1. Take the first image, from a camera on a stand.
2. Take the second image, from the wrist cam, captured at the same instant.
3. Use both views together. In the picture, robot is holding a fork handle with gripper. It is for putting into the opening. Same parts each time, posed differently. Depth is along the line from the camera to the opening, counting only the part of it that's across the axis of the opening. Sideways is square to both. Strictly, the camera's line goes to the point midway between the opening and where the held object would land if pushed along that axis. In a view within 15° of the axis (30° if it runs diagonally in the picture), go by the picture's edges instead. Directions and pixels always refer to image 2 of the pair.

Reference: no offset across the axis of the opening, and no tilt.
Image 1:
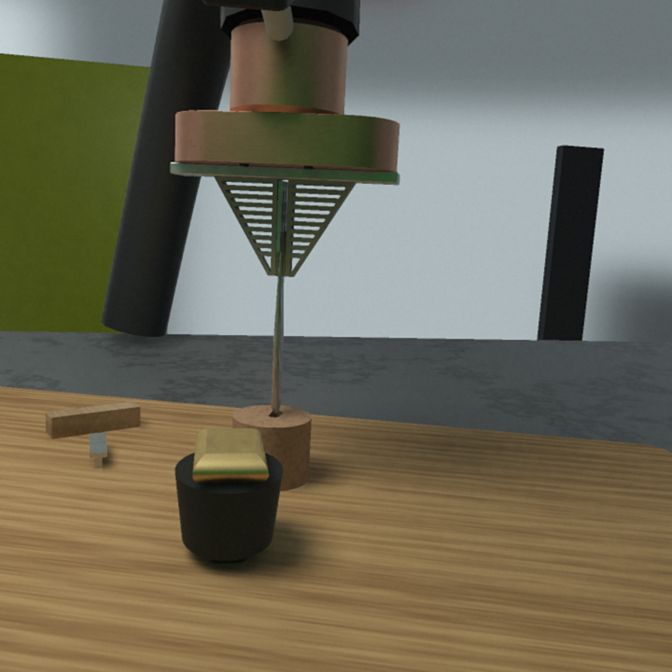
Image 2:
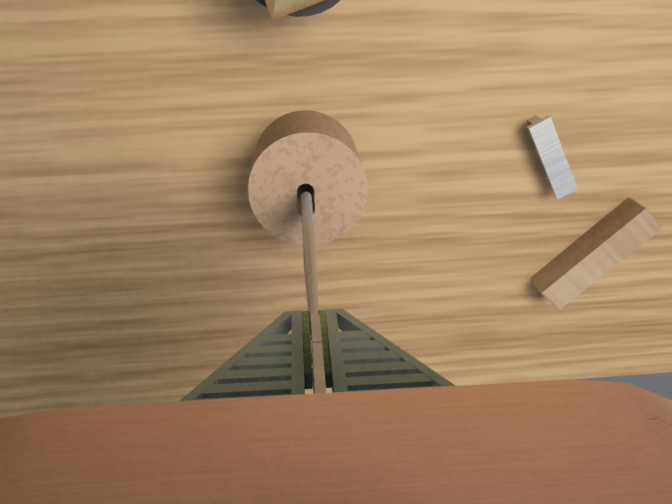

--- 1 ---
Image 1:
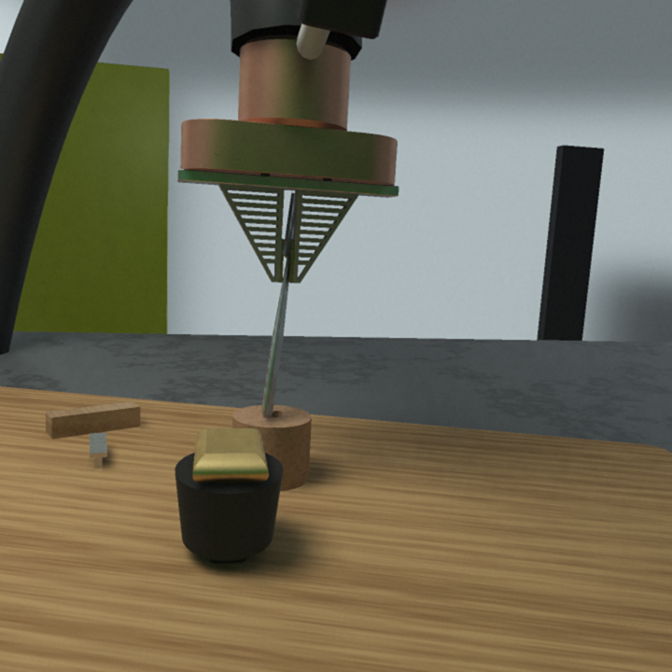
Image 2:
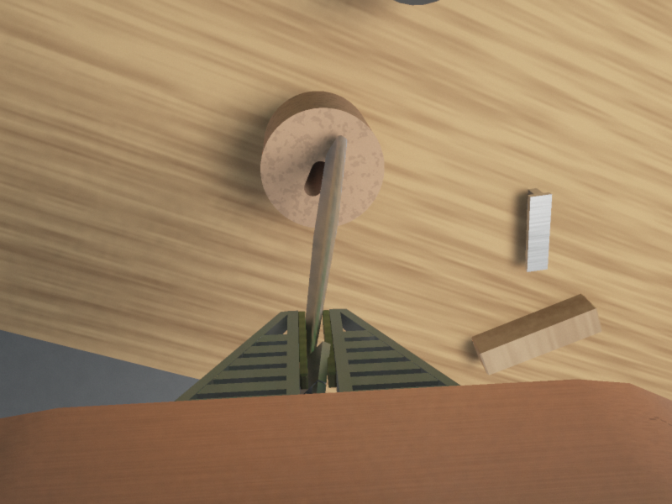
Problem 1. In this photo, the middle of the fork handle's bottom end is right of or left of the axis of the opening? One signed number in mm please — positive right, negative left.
10.4

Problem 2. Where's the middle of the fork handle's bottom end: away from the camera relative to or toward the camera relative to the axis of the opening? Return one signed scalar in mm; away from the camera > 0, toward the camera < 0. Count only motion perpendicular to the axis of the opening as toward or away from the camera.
-11.7

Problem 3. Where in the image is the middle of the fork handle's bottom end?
(337, 142)

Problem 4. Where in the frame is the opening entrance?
(316, 178)

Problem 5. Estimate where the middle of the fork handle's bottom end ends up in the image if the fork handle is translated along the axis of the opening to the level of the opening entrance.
(336, 141)

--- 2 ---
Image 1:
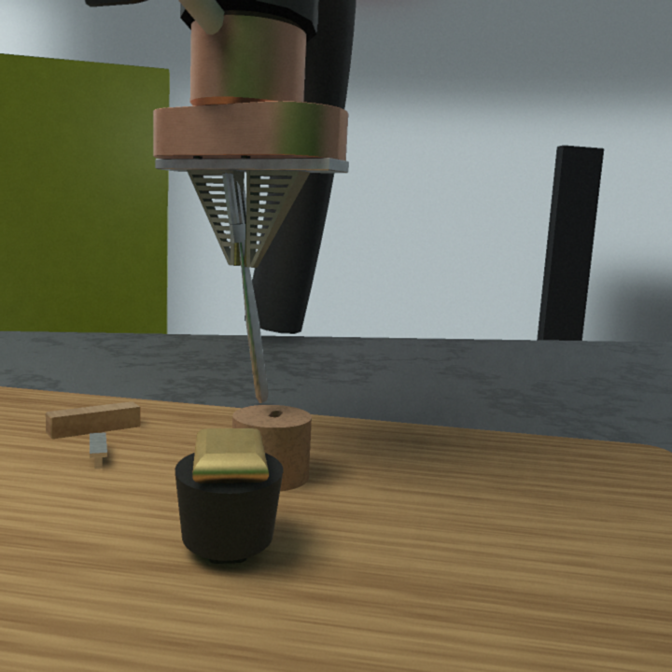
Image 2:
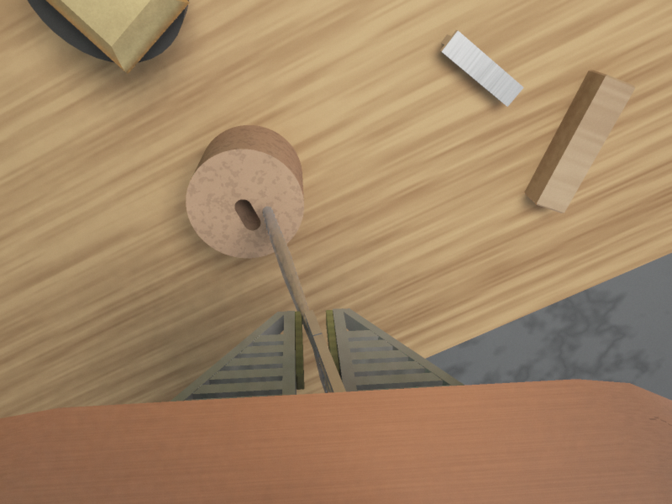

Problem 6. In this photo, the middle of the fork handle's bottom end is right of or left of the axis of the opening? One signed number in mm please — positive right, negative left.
7.9

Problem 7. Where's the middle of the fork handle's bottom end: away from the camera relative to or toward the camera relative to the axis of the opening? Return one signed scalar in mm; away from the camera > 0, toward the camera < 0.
-3.1

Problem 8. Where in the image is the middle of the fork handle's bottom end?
(268, 216)

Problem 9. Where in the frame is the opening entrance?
(247, 215)

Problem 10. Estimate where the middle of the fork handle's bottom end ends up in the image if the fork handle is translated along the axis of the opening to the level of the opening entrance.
(269, 210)

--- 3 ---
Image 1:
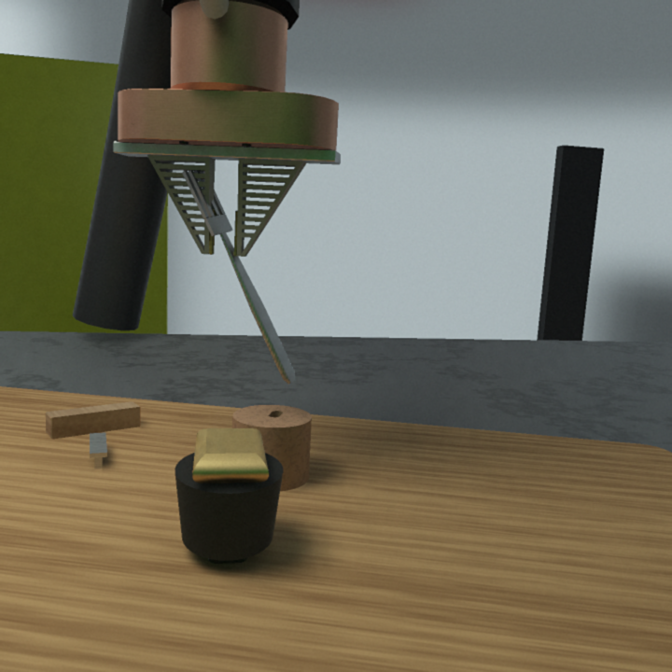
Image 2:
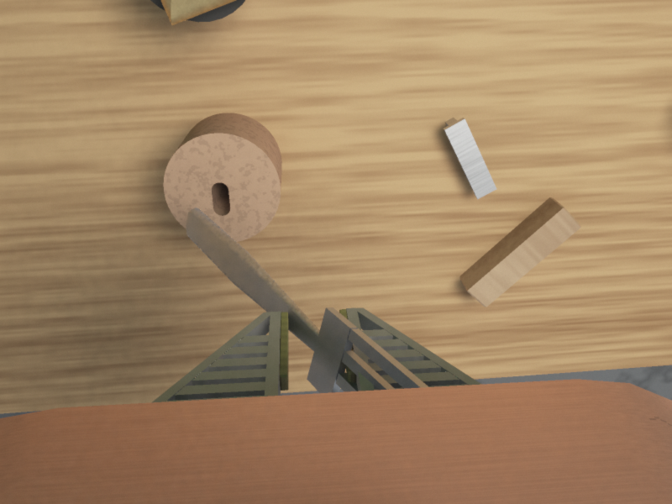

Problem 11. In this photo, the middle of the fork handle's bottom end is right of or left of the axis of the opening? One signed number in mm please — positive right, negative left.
-8.0

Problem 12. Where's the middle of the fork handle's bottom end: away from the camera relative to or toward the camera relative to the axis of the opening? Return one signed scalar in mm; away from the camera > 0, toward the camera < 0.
3.7

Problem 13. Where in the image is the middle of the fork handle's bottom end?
(190, 219)

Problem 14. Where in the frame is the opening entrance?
(221, 199)

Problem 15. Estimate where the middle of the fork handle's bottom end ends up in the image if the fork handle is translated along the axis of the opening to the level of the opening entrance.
(198, 200)
